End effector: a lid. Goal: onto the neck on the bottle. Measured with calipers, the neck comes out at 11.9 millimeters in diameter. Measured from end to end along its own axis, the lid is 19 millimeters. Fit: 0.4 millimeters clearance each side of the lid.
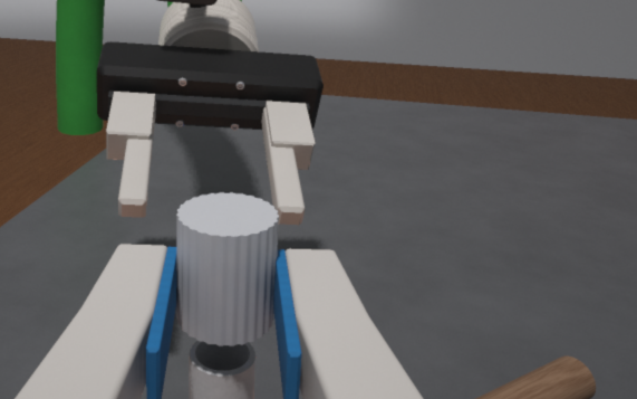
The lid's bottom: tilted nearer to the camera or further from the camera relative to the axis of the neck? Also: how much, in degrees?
0°
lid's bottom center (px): [225, 315]
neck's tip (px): [222, 352]
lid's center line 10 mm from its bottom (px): [226, 264]
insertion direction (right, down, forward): [-0.02, 0.97, 0.26]
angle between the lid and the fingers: 90°
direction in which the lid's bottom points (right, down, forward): [-0.02, 0.96, 0.26]
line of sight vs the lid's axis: 56°
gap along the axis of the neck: 7.5 mm
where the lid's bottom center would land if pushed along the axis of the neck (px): [224, 352]
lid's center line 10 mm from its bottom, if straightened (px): [226, 264]
